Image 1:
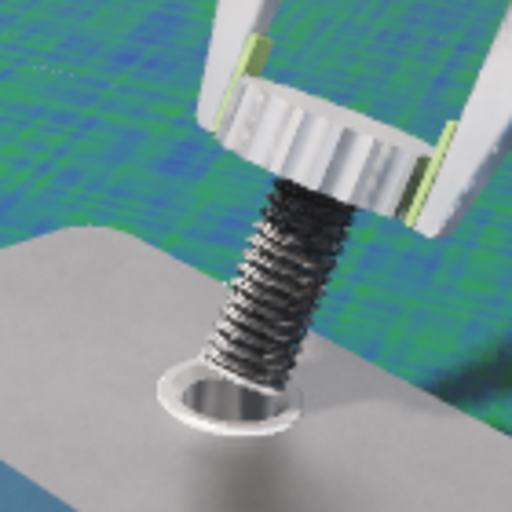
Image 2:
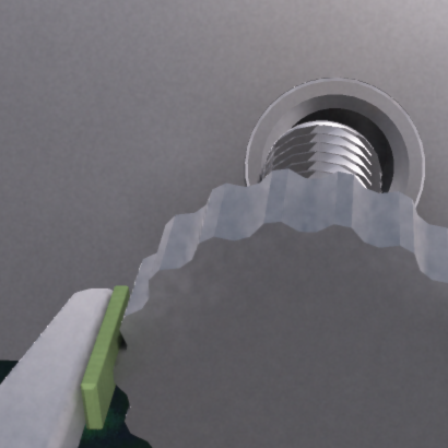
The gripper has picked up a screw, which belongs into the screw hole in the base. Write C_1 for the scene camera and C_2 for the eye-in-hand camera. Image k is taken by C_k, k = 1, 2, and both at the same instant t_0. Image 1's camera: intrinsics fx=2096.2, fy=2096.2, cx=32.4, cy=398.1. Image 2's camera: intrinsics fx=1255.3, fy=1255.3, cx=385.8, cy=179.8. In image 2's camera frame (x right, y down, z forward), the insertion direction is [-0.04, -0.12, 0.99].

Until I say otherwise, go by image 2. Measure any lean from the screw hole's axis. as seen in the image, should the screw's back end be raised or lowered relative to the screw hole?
it should be raised.
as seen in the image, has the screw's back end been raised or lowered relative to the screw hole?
it's been lowered.
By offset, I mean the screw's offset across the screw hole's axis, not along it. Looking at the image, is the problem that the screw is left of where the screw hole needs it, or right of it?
It's left of it.
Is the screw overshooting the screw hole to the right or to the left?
left
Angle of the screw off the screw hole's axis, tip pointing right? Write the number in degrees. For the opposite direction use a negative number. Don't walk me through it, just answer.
2
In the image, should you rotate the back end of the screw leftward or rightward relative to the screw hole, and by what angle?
Rightward, 2°
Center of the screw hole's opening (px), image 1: (231, 391)
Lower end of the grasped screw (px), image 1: (241, 375)
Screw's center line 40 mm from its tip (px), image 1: (333, 154)
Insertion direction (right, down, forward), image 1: [-0.07, 0.86, 0.50]
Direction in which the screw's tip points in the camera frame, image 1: [-0.35, 0.90, 0.25]
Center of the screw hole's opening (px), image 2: (335, 168)
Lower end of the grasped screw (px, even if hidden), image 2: (322, 171)
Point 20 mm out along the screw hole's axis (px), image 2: (335, 186)
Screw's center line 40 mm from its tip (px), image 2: (306, 347)
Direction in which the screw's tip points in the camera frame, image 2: [0.00, -0.48, 0.88]
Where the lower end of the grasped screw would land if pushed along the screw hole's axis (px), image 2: (323, 167)
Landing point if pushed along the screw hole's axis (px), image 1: (238, 395)
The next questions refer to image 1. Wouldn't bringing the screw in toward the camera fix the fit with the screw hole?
No
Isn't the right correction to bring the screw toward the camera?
No
